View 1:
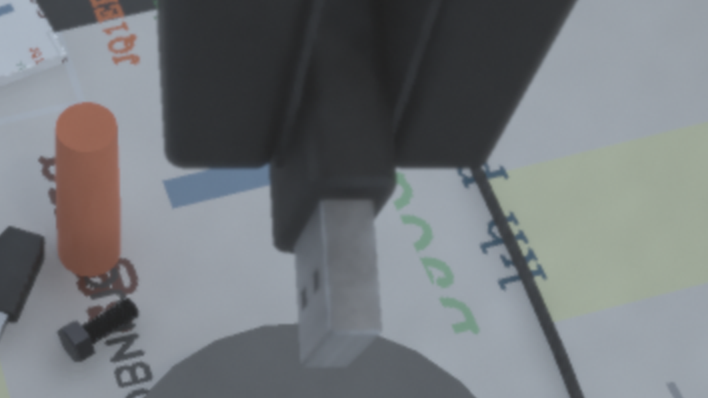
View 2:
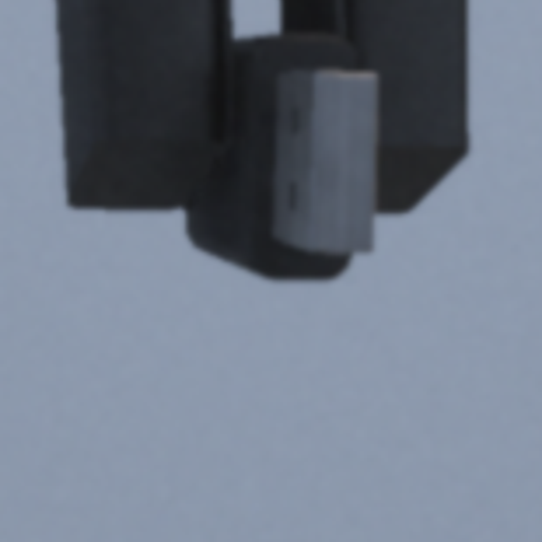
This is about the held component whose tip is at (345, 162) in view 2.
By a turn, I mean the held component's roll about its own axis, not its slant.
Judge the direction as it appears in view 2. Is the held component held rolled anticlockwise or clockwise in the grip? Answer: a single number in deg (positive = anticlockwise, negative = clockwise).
0
